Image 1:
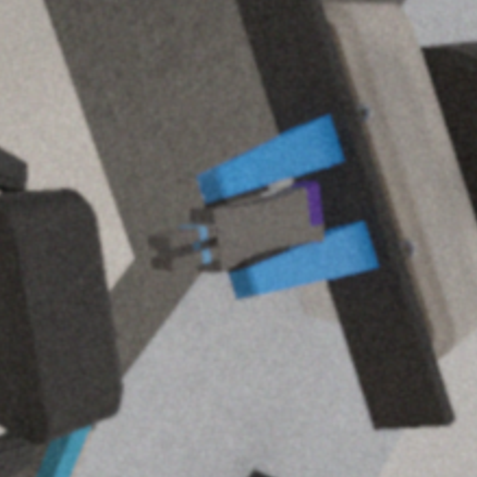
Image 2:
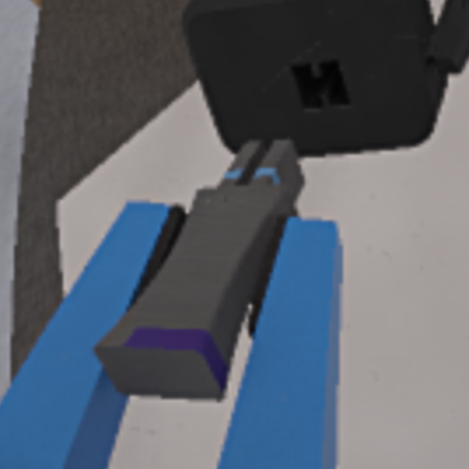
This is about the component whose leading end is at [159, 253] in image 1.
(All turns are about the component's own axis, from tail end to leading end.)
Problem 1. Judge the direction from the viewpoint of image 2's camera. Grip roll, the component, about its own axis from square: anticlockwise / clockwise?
anticlockwise

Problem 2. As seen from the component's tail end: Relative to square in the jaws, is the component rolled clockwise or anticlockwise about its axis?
anticlockwise
